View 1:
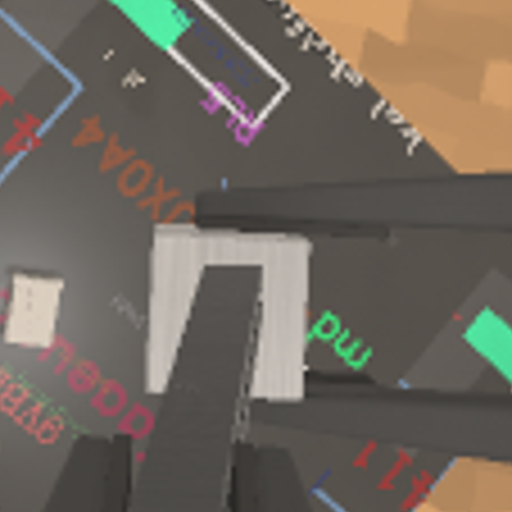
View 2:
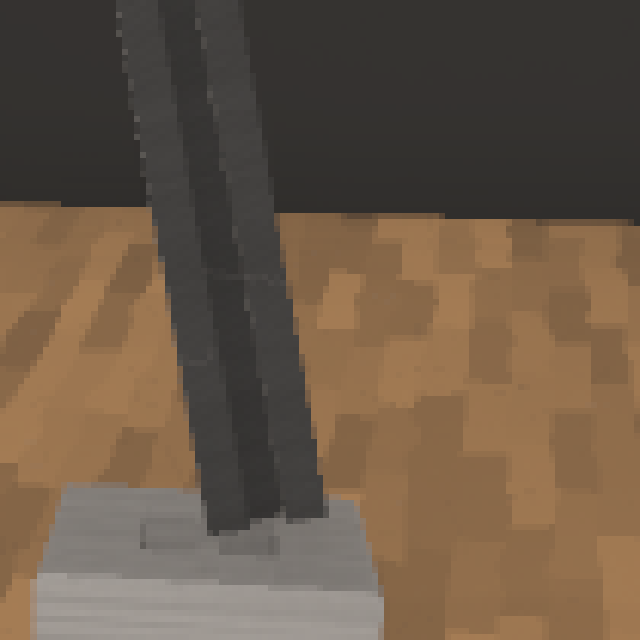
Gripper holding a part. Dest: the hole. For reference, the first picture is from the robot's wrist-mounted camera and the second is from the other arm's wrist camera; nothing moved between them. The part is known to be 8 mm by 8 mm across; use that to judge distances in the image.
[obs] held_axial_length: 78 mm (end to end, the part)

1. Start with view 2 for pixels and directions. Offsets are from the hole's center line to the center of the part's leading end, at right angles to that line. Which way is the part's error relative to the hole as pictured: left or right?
Right
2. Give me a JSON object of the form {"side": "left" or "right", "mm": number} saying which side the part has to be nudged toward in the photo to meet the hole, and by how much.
{"side": "left", "mm": 4}
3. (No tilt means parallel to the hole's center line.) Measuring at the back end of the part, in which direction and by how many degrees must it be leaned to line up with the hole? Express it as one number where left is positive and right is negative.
-13°
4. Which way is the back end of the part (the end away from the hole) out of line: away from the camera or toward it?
Away from the camera
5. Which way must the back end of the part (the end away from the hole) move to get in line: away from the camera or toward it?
Toward it
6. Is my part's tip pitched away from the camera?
No.
